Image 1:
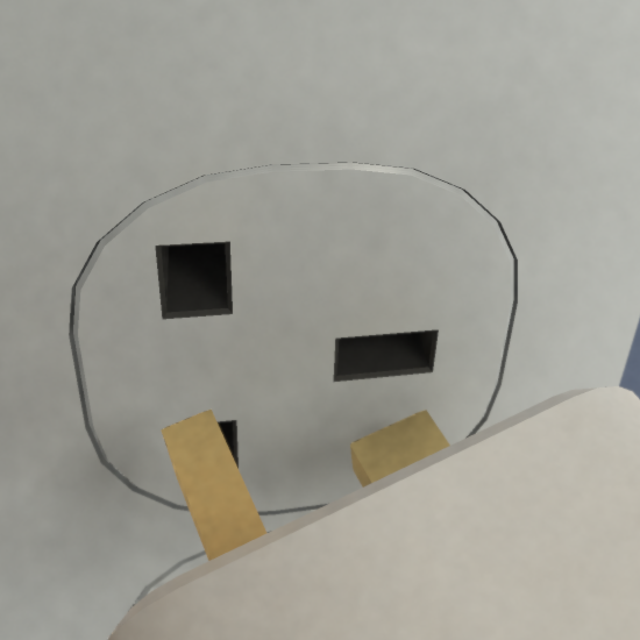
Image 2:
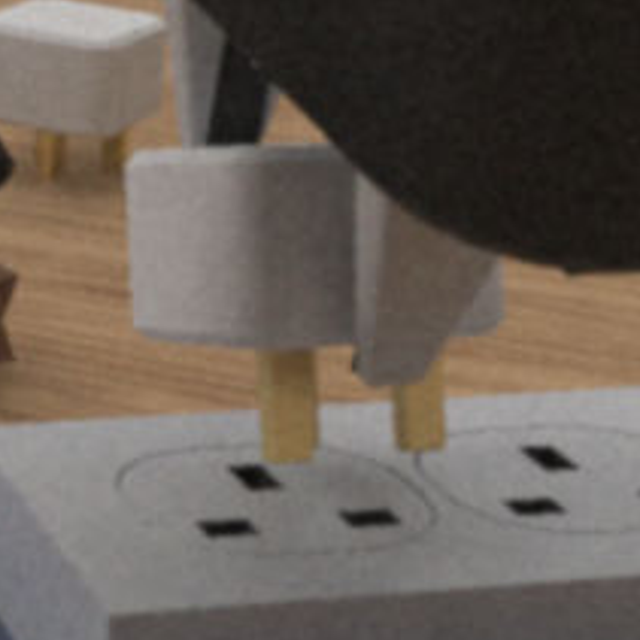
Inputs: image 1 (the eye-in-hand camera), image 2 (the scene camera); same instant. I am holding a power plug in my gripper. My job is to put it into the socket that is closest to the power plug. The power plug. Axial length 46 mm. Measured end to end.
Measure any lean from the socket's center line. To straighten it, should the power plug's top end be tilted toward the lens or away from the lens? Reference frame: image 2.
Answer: Toward the lens, 15 degrees.
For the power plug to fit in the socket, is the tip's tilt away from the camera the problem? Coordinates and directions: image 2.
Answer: No
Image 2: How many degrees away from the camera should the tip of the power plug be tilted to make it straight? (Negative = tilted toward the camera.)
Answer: 15°
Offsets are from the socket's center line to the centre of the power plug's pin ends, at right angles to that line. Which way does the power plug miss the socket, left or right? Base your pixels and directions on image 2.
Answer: right
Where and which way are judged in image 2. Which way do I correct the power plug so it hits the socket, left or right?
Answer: left
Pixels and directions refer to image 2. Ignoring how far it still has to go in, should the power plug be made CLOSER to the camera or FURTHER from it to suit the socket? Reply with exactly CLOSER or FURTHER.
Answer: CLOSER
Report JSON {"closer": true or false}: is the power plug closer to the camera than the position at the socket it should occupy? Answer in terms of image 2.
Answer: {"closer": false}
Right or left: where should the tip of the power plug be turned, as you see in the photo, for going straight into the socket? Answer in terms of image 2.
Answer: left
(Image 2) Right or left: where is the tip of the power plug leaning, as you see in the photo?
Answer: right
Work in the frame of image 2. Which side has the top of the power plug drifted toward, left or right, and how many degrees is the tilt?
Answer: Left, 7°
